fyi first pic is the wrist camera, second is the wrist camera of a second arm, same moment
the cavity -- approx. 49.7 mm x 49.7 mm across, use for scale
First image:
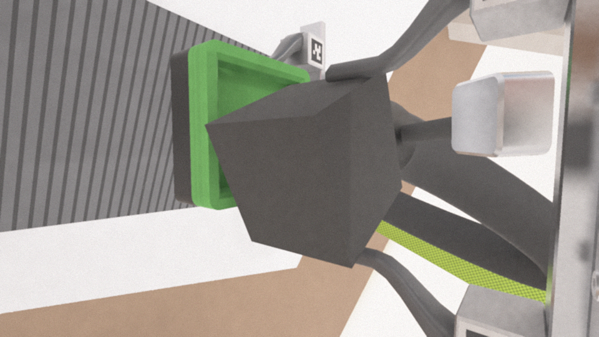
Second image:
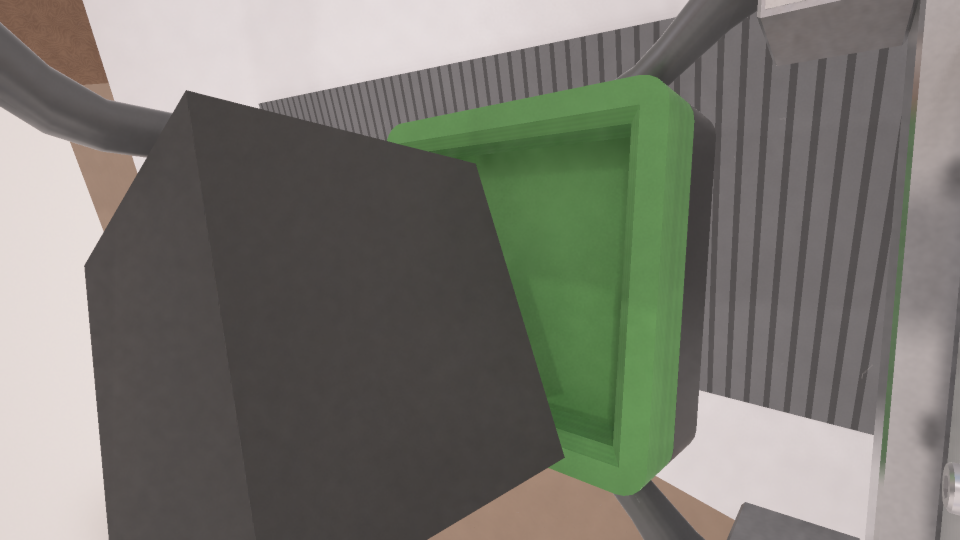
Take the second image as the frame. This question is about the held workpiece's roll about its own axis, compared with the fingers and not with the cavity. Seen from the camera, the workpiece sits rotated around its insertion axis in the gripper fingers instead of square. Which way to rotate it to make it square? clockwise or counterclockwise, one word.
clockwise
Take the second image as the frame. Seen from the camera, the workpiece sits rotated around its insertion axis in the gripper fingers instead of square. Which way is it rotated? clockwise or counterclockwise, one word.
counterclockwise
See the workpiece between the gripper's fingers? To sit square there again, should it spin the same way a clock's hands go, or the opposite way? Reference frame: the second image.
It should spin the same way as a clock's hands, by 24°.
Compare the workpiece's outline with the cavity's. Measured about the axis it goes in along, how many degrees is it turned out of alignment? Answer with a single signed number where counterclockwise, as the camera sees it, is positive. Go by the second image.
+24 degrees
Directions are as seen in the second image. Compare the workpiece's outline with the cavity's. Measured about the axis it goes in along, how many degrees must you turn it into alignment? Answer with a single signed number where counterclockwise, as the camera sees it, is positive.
-24 degrees
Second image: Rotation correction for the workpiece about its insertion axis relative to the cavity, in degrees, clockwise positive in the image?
+24
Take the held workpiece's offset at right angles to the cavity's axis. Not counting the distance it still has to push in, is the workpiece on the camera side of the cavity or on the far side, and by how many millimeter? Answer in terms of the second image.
On the far side, 10 mm.
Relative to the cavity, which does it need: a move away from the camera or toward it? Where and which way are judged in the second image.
toward
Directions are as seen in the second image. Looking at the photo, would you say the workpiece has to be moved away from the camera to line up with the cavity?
No
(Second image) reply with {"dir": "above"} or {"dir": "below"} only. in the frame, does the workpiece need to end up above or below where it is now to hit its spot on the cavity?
{"dir": "above"}
